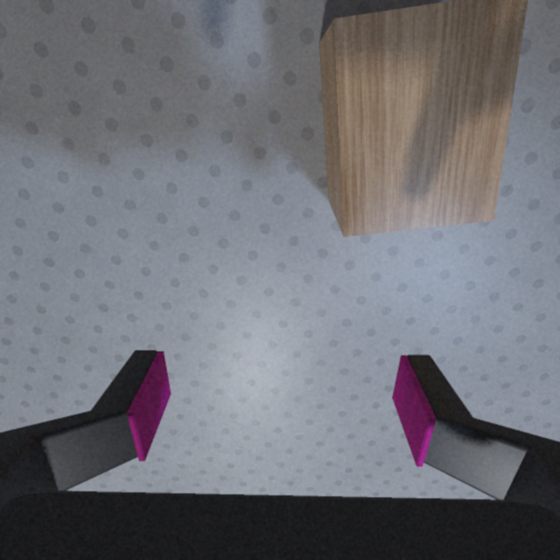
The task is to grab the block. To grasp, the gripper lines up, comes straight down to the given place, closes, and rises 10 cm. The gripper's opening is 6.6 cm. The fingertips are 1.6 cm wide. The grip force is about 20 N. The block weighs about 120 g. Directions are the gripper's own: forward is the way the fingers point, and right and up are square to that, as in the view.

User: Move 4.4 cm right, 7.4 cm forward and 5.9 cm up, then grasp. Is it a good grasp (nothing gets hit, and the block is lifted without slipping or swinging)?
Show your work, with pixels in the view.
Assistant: Open fingertips: (312, 134) and (478, 136)
Their height above the table: 2.6 cm
Way in: clear.
The fingers overlap it by 2.7 cm from their tips.
Width at the pads: 5.6 cm
Once gripped, the pads press on it about 5° from head-on.
Weight: about 120 g
Center of mass: (400, 125), 0.4 cm horizontally from the middle of where it's gripped
The pads can hold that.
Answer: Yes.
